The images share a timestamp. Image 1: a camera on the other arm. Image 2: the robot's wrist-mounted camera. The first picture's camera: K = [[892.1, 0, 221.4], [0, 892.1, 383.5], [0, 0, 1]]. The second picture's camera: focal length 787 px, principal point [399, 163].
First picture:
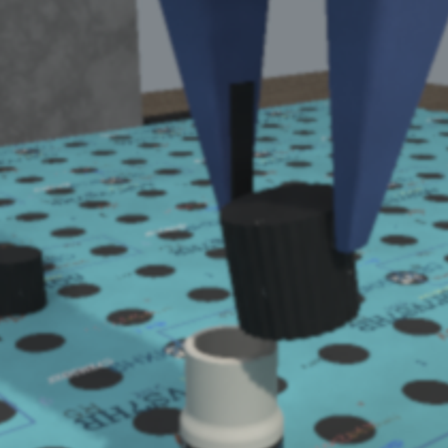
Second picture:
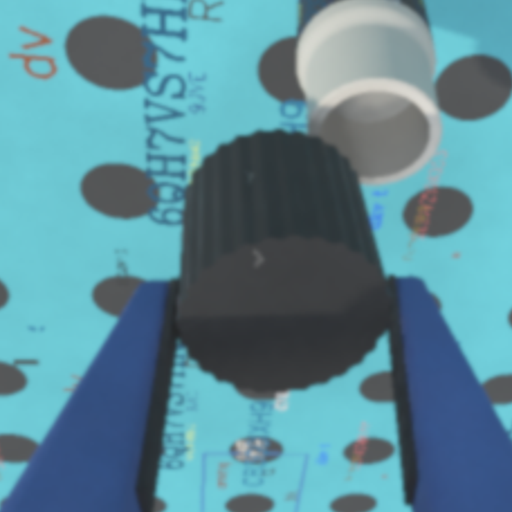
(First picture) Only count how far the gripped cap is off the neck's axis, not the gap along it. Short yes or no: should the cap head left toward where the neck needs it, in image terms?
Yes

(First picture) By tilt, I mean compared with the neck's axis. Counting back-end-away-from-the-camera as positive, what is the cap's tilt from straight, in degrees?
-2 degrees

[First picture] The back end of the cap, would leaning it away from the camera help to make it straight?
Yes

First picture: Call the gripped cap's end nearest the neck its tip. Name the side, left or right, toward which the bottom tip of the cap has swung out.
right

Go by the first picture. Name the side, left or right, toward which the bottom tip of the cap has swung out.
right

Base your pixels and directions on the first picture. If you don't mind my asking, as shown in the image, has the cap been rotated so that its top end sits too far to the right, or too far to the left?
Its top end sits 9° too far to the left.

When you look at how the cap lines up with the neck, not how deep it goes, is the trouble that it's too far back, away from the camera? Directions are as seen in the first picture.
No

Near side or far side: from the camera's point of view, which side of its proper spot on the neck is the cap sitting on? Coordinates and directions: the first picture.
Near side

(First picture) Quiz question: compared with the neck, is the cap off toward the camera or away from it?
Toward it
